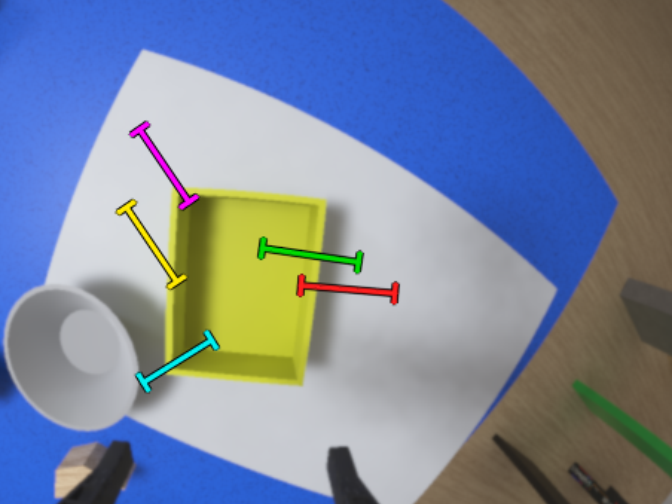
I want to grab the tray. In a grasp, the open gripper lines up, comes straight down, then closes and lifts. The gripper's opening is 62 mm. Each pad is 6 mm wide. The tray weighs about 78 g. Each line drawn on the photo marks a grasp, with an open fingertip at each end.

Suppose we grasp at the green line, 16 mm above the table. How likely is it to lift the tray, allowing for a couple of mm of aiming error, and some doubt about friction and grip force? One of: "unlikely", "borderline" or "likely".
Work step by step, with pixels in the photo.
Open fingertips: [262, 248] and [358, 262]
Way in: clear.
The fingers overlap it by 24 mm from their tips.
Width at the pads: 3 mm
Once gripped, the pads press on it head-on.
Weight: about 78 g
Center of mass: [242, 282], 46 mm horizontally from the middle of where it's gripped
The pads can hold that.
Answer: likely
